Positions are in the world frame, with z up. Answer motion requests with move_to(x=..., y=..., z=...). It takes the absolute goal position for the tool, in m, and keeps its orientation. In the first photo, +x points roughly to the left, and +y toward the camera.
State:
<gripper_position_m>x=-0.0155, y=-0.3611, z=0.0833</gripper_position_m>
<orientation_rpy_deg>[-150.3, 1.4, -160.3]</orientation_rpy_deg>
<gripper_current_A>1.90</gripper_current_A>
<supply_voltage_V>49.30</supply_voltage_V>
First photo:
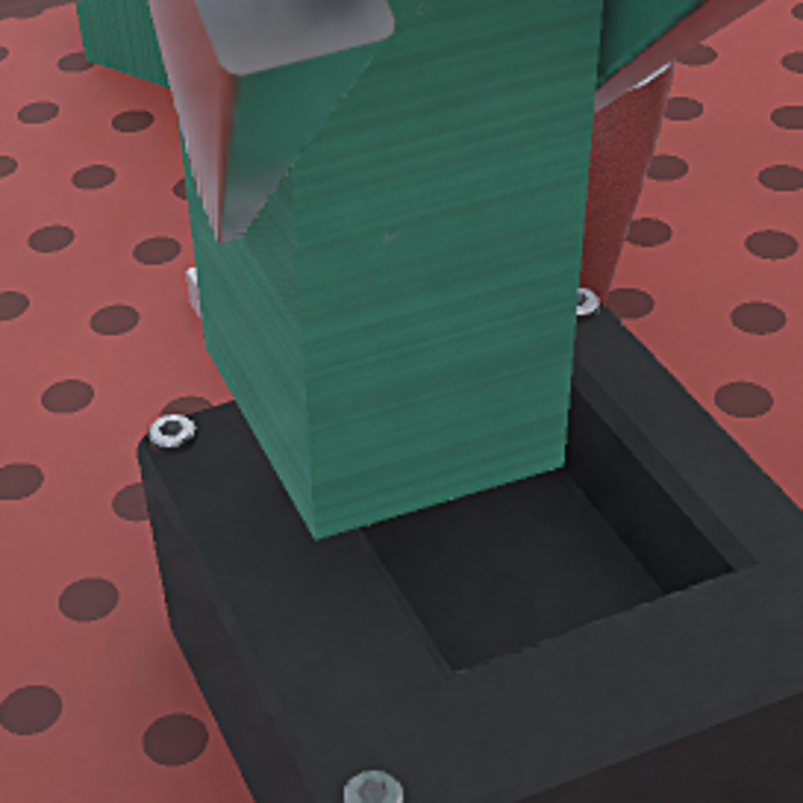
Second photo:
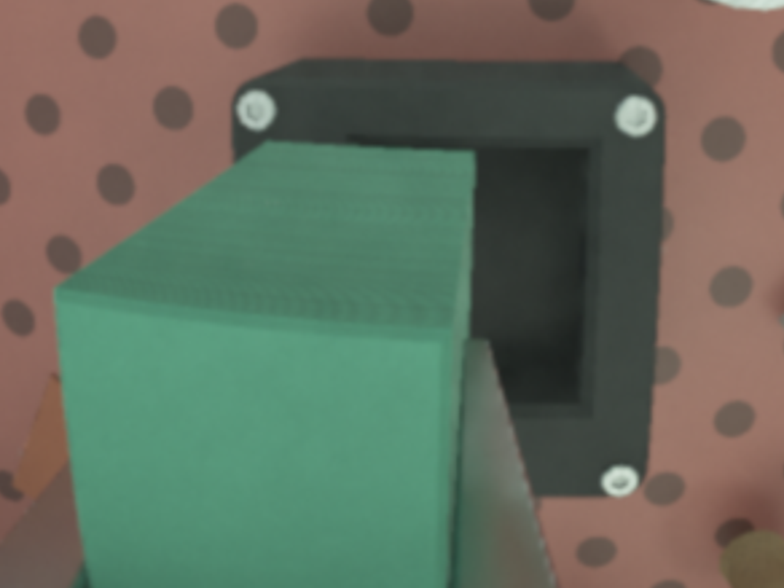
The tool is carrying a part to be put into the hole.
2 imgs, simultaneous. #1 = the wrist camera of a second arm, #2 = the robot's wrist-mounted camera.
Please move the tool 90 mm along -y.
move_to(x=-0.0155, y=-0.4511, z=0.0833)

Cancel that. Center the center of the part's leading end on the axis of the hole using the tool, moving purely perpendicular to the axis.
move_to(x=-0.0322, y=-0.3601, z=0.0833)
